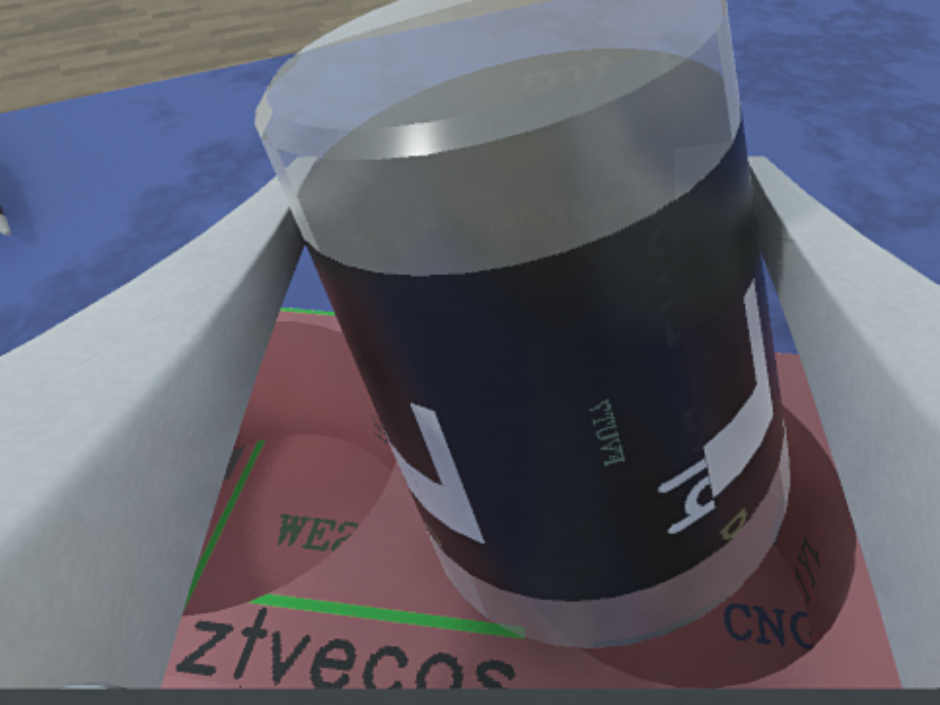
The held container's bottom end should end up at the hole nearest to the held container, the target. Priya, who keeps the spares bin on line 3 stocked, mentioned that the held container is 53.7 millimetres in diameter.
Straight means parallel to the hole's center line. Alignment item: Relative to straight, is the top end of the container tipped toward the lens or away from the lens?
The top end is tipped 3° away from the lens.
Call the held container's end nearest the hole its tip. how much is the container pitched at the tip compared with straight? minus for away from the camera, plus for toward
+3°
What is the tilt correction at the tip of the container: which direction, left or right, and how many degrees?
Left, 15°
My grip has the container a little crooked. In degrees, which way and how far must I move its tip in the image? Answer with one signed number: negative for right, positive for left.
15°
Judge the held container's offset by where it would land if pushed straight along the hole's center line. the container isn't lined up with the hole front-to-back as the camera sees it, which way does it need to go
back, away from the camera
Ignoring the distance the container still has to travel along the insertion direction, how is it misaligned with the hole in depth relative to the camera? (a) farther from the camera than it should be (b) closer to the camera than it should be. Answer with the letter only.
b
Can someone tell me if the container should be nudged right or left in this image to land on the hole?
It should be nudged right.
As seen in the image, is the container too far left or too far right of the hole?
Too far left
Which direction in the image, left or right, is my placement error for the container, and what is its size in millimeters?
Left, 10.0 mm
